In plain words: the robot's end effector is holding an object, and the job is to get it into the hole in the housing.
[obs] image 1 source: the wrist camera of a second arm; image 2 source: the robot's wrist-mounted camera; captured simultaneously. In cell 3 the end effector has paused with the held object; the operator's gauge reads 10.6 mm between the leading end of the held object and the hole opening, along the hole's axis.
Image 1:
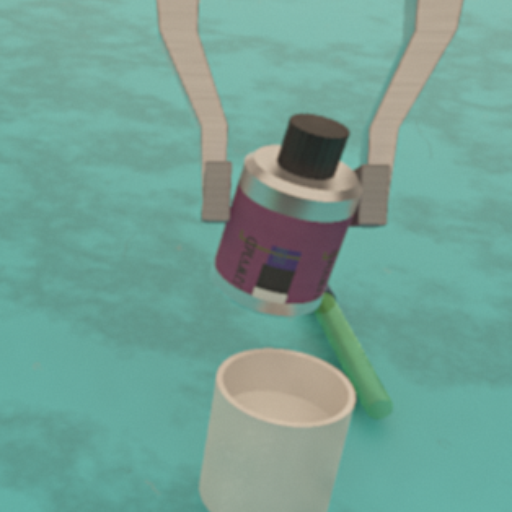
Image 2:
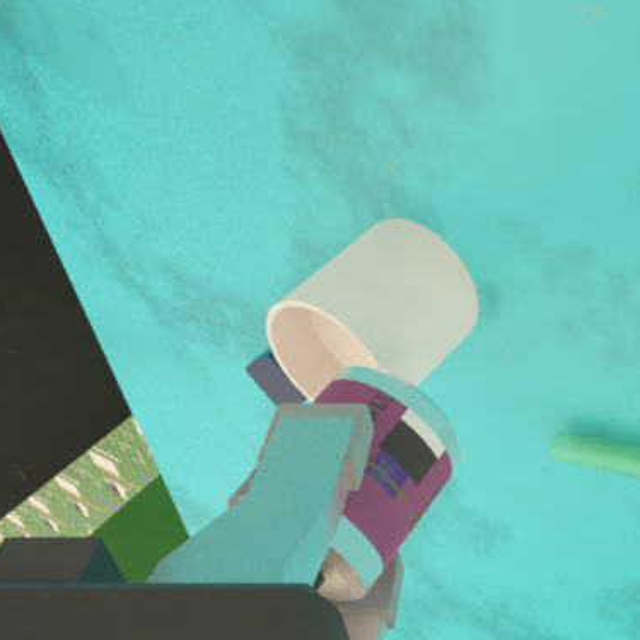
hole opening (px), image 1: (285, 385)
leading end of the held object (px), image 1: (263, 291)
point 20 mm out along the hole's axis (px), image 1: (298, 321)
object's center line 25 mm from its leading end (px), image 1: (289, 214)
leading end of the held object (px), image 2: (403, 415)
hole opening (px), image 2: (327, 366)
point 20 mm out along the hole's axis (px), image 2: (270, 418)
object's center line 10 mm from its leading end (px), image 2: (376, 449)
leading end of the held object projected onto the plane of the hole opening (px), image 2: (431, 386)
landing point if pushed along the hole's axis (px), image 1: (257, 322)

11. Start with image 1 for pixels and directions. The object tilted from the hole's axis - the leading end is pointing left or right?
left

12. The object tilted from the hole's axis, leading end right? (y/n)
no

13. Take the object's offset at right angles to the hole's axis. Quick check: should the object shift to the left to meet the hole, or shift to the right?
It should shift to the right.

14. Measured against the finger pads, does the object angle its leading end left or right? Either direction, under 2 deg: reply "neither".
left

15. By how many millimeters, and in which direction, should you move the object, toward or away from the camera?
30 mm toward the camera
